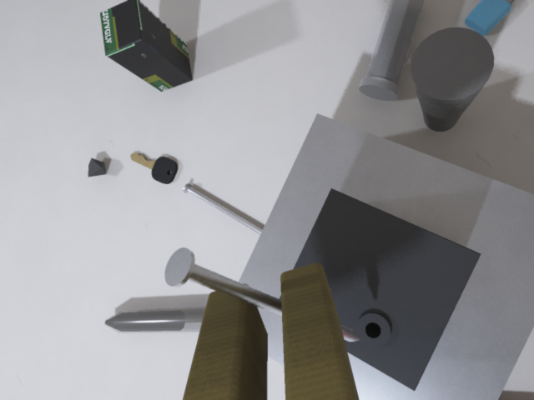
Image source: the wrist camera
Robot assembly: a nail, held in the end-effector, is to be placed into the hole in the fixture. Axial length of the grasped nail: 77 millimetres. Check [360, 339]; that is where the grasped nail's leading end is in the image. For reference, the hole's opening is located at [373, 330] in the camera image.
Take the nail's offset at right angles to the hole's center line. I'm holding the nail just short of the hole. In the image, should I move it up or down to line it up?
up
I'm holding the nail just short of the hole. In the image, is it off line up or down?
down
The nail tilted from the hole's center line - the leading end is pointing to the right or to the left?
right
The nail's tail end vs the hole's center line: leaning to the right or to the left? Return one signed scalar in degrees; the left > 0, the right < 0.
22.2
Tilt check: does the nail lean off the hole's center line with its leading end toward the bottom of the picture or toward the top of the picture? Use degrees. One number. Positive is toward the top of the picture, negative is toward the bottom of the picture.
-18.9
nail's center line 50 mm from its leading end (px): [260, 299]
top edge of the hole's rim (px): [372, 322]
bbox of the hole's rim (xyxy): [365, 322, 381, 338]
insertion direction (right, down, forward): [0.33, 0.12, 0.94]
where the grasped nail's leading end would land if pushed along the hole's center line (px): [364, 333]
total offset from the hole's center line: 3.3 mm
